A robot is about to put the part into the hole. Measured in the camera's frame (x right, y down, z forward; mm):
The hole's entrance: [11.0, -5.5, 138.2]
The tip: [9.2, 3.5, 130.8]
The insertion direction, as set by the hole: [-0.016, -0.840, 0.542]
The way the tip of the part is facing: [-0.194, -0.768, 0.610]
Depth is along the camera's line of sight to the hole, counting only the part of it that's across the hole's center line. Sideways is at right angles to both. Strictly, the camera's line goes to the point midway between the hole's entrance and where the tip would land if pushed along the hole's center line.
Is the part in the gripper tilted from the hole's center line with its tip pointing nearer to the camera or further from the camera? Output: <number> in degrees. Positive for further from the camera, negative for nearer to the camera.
5

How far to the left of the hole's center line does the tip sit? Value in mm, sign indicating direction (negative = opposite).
1.8

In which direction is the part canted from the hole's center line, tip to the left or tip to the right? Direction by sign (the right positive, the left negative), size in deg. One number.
-11

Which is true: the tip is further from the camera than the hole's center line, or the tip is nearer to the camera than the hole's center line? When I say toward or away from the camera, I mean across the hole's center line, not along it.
nearer
